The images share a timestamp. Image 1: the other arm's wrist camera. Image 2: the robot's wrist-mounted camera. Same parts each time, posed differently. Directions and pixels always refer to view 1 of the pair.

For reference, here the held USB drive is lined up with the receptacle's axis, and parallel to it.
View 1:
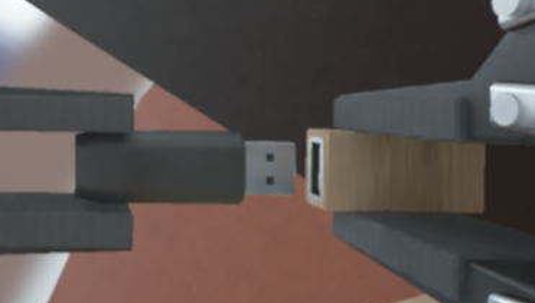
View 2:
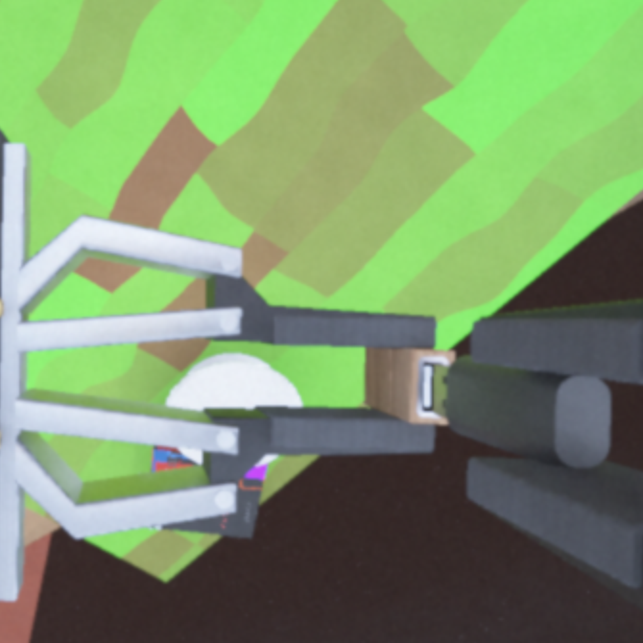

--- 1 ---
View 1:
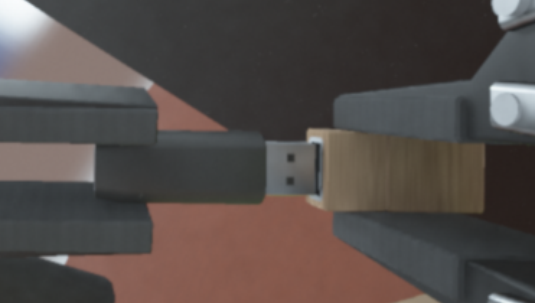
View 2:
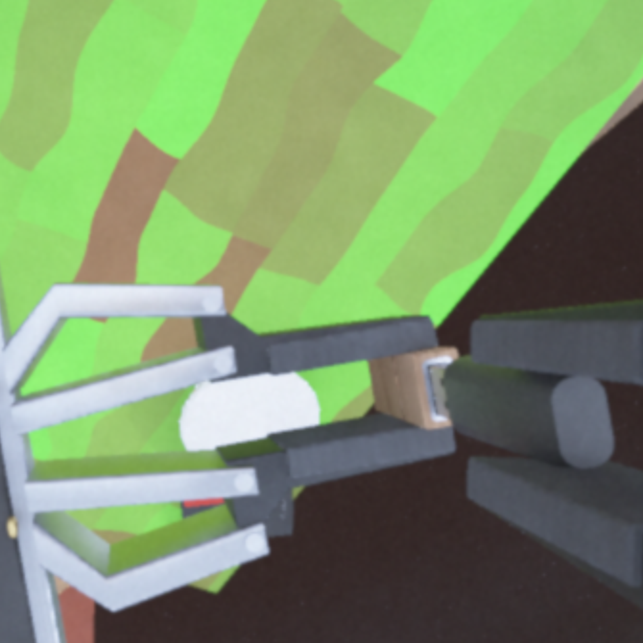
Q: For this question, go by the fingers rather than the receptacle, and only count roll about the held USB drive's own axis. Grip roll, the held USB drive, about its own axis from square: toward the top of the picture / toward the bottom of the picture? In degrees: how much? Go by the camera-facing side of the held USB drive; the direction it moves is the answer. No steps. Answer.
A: Up, 11 degrees
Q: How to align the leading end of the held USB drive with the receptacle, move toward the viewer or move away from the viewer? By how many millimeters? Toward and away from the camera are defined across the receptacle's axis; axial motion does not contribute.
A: 0 mm

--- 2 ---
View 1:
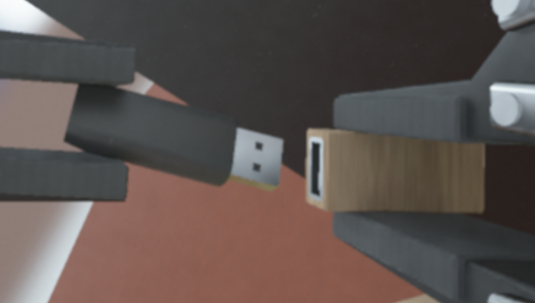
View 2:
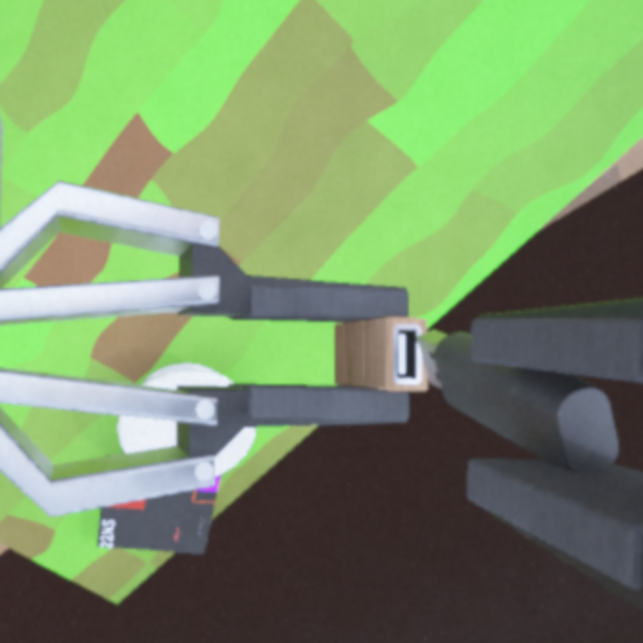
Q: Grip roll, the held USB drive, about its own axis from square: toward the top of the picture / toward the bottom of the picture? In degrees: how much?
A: Up, 22 degrees
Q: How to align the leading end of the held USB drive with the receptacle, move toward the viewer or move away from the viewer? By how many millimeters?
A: Toward, 2 mm

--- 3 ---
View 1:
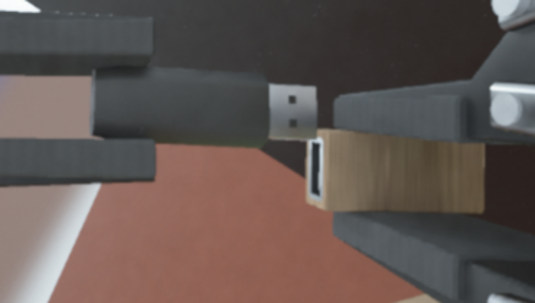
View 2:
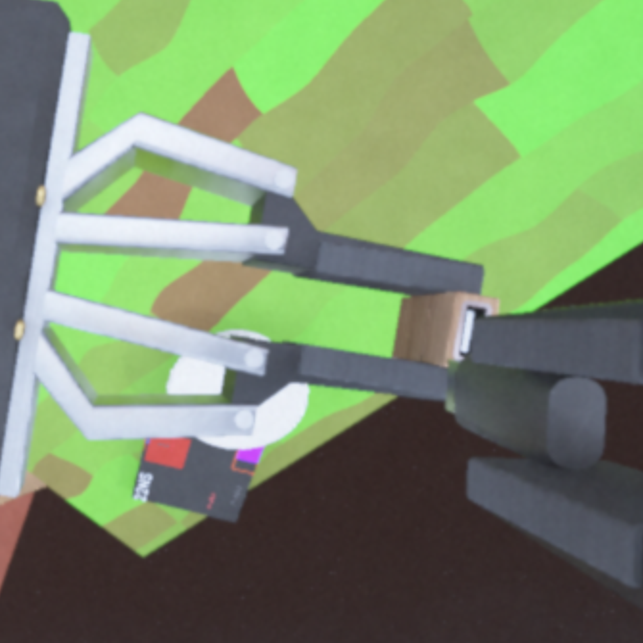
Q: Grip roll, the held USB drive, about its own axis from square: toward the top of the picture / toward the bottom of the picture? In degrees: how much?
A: 0 degrees
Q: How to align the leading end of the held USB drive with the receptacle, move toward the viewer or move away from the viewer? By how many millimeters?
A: Away, 4 mm

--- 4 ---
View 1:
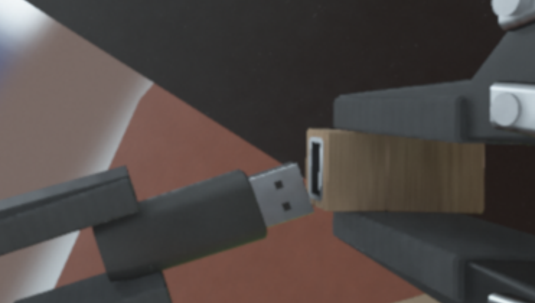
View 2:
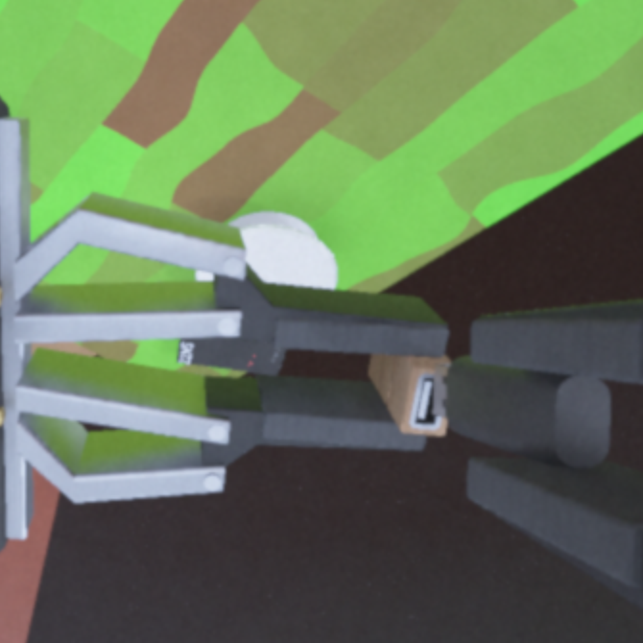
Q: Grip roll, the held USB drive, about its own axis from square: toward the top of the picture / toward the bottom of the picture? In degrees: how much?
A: 0 degrees
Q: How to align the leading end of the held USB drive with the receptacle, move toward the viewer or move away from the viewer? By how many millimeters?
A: Toward, 2 mm
